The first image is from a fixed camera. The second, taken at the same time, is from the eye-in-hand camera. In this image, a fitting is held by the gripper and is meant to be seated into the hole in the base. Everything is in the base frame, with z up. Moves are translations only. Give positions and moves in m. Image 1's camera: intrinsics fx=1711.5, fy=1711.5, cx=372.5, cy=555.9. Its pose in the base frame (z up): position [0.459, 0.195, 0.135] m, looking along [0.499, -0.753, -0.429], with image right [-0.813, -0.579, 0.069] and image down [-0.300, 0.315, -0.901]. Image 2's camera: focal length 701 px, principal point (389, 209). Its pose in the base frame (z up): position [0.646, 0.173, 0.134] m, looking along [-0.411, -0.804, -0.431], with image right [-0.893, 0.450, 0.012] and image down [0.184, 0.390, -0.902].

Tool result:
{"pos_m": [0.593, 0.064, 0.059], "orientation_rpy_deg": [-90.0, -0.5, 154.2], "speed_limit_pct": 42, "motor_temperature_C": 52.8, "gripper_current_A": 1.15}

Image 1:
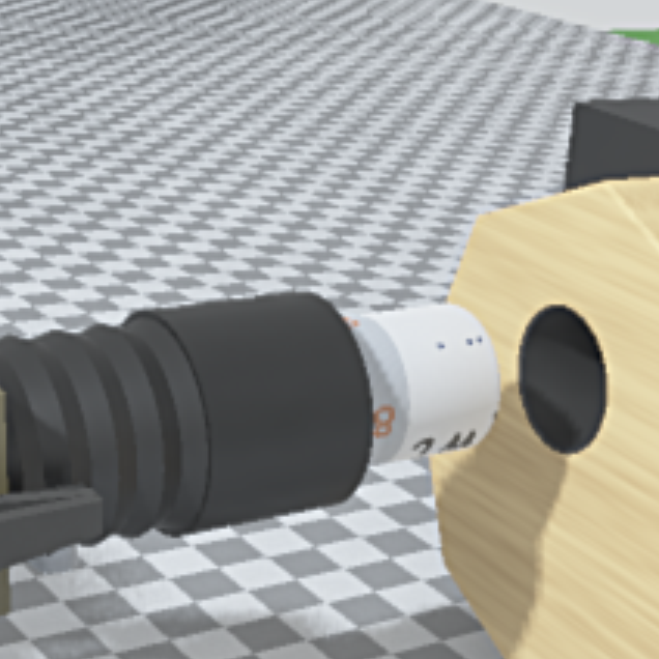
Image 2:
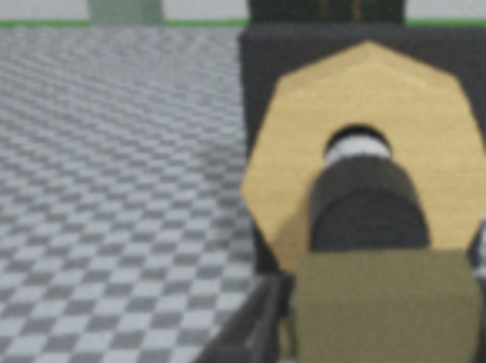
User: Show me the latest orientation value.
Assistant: [-90.0, -0.5, 154.2]

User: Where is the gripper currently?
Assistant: [0.593, 0.064, 0.059]

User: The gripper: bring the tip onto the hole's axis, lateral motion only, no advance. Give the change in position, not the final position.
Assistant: [0.000, 0.000, -0.003]
